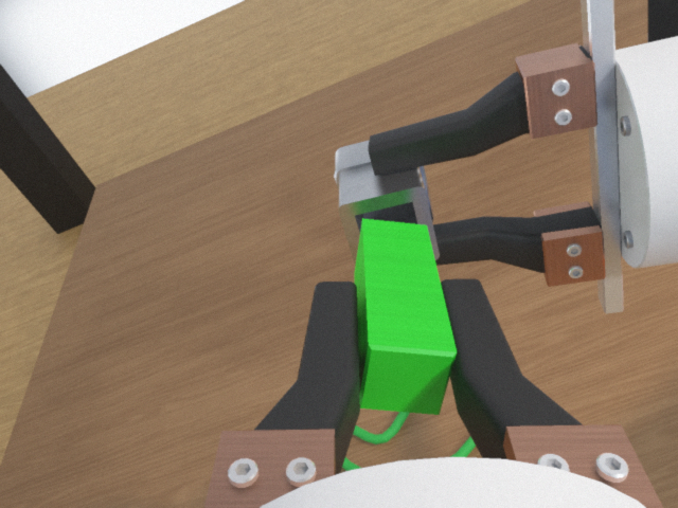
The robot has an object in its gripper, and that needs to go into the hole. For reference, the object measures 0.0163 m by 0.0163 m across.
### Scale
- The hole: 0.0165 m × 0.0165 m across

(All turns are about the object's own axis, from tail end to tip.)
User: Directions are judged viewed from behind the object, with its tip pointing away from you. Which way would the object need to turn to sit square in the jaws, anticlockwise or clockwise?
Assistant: Anticlockwise
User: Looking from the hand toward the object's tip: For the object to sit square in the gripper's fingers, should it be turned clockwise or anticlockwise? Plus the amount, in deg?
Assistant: Anticlockwise, 8°
